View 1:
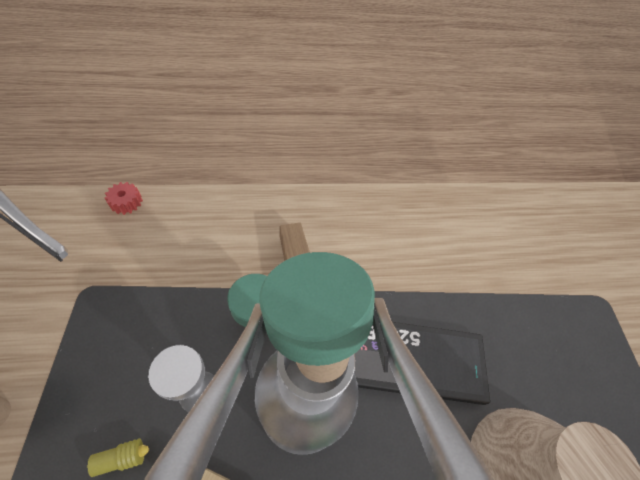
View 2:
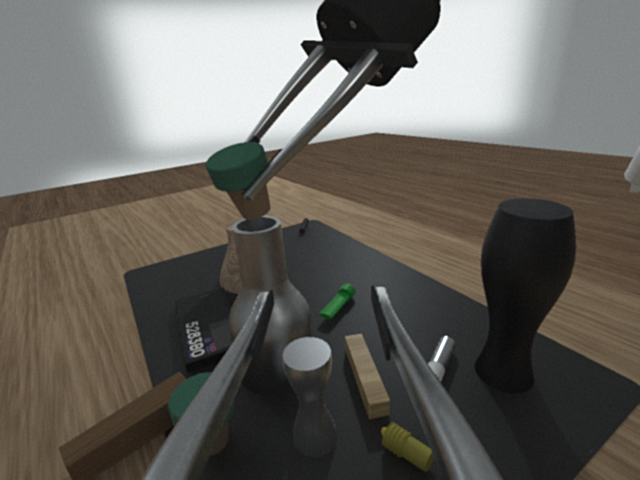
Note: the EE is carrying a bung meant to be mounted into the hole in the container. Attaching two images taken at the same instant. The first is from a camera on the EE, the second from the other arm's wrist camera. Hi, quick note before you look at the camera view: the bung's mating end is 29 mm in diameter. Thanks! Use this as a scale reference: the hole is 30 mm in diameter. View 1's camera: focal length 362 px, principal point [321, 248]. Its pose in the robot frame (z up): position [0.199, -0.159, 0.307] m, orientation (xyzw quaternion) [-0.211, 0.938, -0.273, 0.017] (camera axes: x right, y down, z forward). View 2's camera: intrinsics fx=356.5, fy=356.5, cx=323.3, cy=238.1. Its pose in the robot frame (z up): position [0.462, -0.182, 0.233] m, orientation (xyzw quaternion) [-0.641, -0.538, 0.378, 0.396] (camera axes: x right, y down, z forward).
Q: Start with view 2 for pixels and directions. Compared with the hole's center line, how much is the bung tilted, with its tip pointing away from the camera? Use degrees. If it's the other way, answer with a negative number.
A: 12
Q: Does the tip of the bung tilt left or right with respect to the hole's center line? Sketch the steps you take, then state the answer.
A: Tip at [256, 210]
30 mm back along its center line: [242, 175]
If it were straight, that would be at [250, 171]
The difference has a component of 8.9 px left
At about 1.44 px/mm, that's 8.9 / 1.44 = 6.2 mm
Its top leans asin(6.2 / 30) = 12° that way, so its tip points right
Final answer: right
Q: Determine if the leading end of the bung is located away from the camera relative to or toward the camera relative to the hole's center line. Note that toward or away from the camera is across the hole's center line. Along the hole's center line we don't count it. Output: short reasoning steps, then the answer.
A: View 2: tip at [256, 210], hole at [256, 224]
View 1: tip at [322, 358], hole at [316, 359]
Let g be the gap along the axis, d the offset away from view 2's camera, and s the offset to the right in view 2
s ≈ 1.1 mm
In view 2 it looks 9.9 mm out along the axis: 0.94 g + 0.35 d = 9.9
In view 1 it looks 2.6 mm across the axis (right is positive): 1.0 d - 0.07 s = 2.6
Solving: g = 9.5 mm, d = 2.7 mm
Final answer: away
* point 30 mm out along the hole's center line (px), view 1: [321, 339]
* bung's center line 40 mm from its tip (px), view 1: [317, 300]
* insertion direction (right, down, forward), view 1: [-0.08, 0.52, 0.85]
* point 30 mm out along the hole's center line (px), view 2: [251, 185]
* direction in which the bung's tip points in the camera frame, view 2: [0.21, 0.77, 0.61]
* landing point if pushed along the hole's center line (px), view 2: [257, 222]
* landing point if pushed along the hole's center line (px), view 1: [320, 363]
